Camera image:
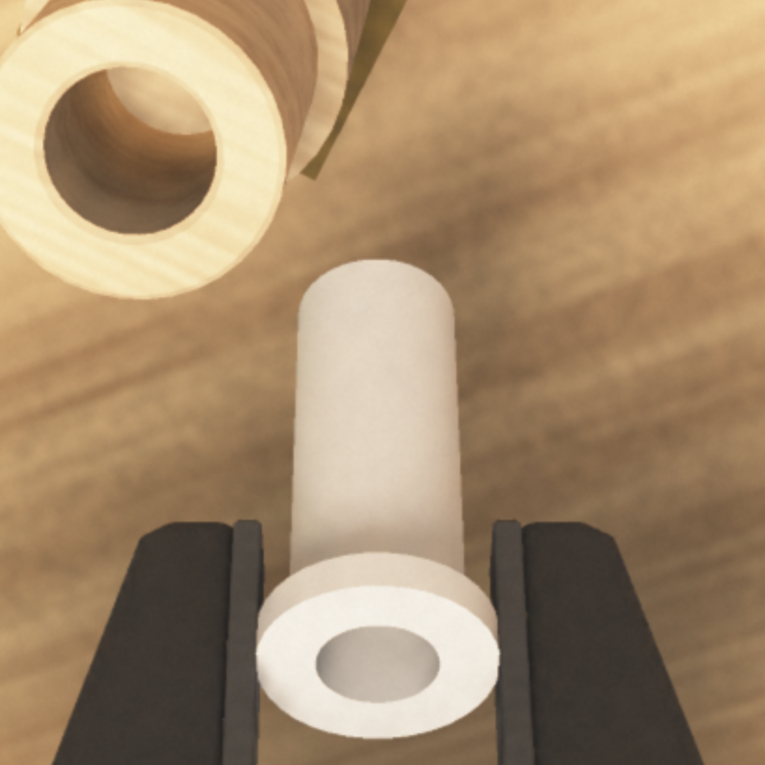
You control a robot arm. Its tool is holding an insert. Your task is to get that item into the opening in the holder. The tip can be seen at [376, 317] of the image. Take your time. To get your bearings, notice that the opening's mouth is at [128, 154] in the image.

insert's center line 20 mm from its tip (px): [377, 597]
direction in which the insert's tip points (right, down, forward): [0.00, -0.70, 0.72]
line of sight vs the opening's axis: 20°
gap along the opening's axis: 10 mm
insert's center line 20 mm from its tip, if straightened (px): [349, 473]
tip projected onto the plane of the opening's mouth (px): [386, 254]
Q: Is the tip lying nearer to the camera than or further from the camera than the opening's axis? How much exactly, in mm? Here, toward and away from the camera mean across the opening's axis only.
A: further, 1 mm
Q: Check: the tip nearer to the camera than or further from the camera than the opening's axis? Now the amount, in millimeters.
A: further, 1 mm
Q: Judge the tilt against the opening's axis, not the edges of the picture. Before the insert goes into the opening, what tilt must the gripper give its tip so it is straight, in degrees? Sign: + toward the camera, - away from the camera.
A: -19°
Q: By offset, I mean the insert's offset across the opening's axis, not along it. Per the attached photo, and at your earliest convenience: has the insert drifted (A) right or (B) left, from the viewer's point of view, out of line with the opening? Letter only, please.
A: A
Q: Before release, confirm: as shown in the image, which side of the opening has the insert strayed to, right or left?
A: Right
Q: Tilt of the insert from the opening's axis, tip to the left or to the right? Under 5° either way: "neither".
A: left
